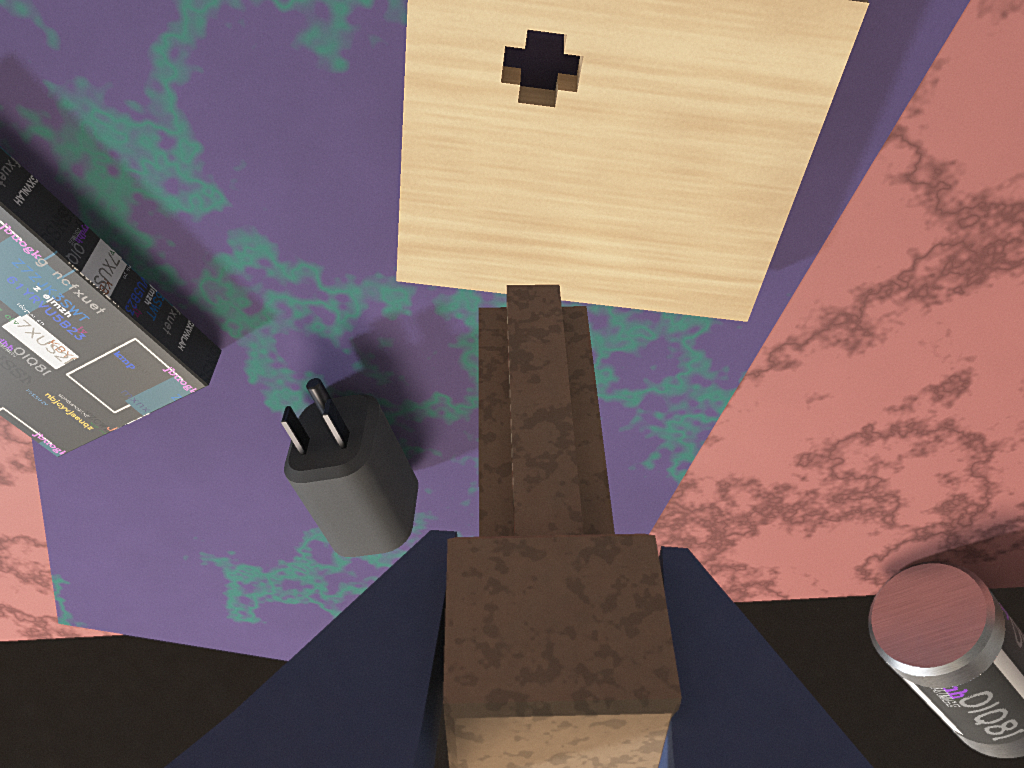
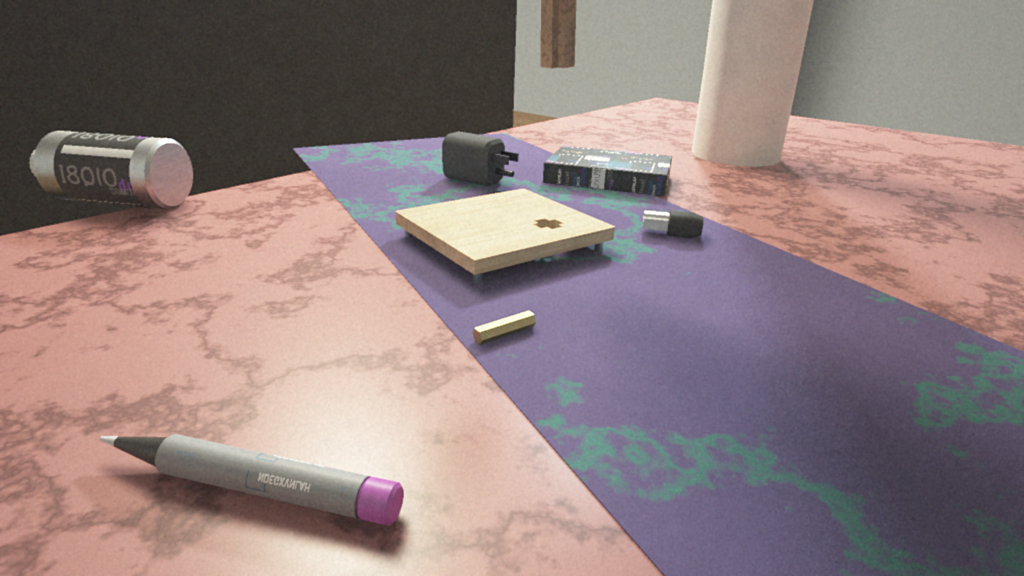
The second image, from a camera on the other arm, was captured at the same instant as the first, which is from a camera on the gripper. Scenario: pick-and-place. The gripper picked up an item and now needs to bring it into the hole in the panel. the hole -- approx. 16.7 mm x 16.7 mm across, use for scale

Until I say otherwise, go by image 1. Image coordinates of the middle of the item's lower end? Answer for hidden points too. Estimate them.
(532, 326)
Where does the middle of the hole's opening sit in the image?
(541, 69)
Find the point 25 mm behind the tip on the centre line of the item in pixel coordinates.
(539, 449)
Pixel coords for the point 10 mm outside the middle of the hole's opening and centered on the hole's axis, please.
(540, 92)
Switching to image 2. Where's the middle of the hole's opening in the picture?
(548, 223)
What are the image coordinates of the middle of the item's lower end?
(557, 65)
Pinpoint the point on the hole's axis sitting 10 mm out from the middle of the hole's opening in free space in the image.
(549, 206)
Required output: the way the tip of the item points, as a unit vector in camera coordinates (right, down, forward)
[0.02, 0.89, 0.46]
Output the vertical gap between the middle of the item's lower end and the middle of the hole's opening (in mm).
83.4
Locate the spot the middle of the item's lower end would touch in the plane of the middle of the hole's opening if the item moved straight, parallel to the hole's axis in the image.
(548, 223)
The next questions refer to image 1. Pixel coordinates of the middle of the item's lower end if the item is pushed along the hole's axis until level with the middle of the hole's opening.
(541, 70)
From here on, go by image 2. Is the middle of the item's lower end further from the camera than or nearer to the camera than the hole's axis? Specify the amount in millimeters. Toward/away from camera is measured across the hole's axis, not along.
0.2 mm further
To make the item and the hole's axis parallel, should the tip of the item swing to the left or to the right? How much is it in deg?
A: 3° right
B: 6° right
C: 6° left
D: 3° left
D
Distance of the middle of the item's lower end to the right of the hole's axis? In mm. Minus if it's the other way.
-0.1
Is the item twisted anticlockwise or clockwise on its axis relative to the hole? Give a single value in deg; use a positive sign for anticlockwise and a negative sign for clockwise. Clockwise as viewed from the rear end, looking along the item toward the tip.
6
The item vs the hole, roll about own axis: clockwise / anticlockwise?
Anticlockwise
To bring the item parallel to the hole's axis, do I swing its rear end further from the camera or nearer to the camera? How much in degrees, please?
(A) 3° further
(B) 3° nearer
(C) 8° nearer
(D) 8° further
A
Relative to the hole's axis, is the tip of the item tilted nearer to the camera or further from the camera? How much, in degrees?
3° further
